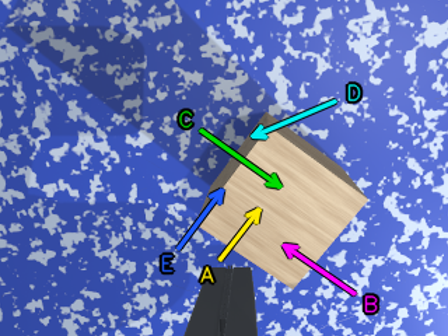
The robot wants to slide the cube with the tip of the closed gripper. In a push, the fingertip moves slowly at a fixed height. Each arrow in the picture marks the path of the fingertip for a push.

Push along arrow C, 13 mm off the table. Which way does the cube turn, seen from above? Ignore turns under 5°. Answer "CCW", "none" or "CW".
none
